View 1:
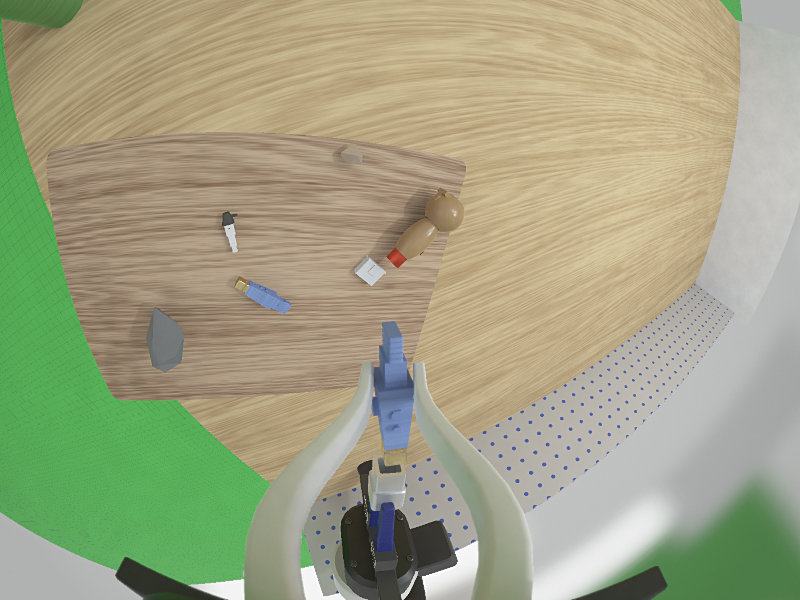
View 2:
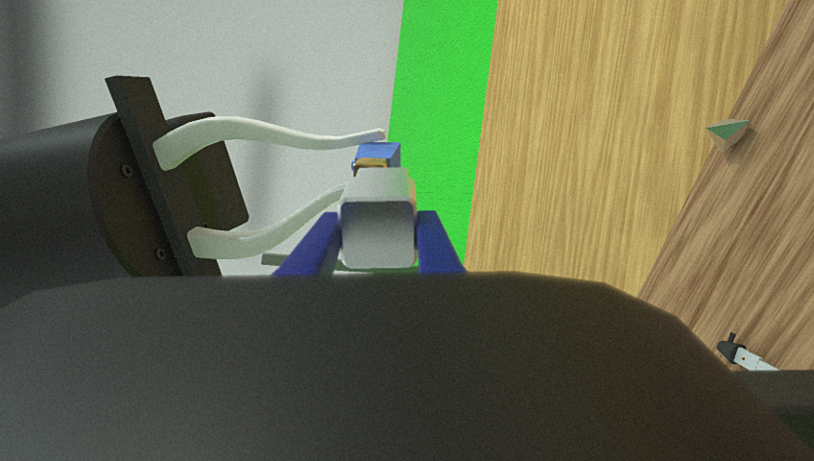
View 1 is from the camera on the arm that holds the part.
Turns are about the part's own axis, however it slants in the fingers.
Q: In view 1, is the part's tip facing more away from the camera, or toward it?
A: away

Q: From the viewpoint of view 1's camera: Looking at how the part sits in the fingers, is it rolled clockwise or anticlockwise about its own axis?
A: anticlockwise

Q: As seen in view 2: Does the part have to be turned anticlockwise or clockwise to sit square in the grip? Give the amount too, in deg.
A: anticlockwise, 12°
